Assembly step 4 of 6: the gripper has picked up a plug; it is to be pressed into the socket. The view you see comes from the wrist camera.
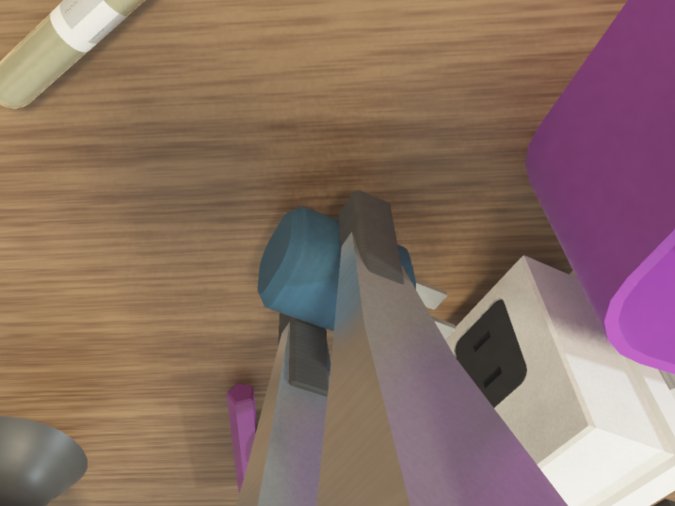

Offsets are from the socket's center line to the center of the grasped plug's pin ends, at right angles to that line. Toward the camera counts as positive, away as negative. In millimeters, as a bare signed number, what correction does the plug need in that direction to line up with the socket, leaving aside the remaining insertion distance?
2.9

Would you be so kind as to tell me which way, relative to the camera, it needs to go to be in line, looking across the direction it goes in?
Toward the camera

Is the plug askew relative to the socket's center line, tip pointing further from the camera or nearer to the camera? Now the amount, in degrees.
0 degrees

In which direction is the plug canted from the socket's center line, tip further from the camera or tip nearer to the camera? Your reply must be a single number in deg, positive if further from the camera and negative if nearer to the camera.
0
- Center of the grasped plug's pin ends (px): (445, 317)
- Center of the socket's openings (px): (486, 358)
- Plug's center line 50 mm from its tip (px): (276, 253)
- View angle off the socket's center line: 55 degrees
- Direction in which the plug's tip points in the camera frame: [0.90, 0.34, 0.28]
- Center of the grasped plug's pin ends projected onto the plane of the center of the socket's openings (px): (489, 334)
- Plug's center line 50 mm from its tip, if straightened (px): (276, 254)
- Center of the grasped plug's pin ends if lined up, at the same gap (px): (442, 342)
